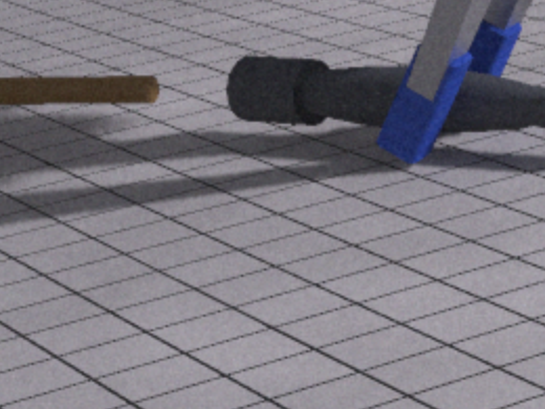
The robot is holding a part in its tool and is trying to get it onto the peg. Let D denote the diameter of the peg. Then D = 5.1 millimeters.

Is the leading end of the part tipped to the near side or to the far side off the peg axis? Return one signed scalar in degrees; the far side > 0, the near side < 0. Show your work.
If it were straight, the part would be seen about 60° from end-on
It's seen about 50° from end-on
Its back end leans 60 - 50 = 10° to the near side, so its leading end points to the far side
Final answer: 10
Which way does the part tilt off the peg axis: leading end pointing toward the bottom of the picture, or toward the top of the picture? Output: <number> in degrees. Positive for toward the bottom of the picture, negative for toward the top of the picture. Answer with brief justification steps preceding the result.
Leading end at (247, 88)
50 mm back along its center line: (477, 102)
If it were straight, that would be at (504, 85)
The difference has a component of 16.3 px toward the bottom of the picture
At about 5.87 px/mm, that's 16.3 / 5.87 = 2.8 mm
Its back end leans asin(2.8 / 50) = 3° that way, so its leading end points toward the top of the picture
Final answer: -3
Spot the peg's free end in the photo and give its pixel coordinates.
(151, 89)
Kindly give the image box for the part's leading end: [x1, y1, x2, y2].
[225, 55, 268, 120]
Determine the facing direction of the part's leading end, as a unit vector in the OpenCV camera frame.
[-0.87, -0.04, 0.49]
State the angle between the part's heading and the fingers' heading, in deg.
60
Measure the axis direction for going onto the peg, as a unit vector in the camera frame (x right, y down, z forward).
[-0.95, 0.01, 0.32]
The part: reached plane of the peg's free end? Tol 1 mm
no
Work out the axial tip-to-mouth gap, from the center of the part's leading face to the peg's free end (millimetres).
19.5
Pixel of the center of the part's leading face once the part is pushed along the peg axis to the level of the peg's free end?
(151, 89)
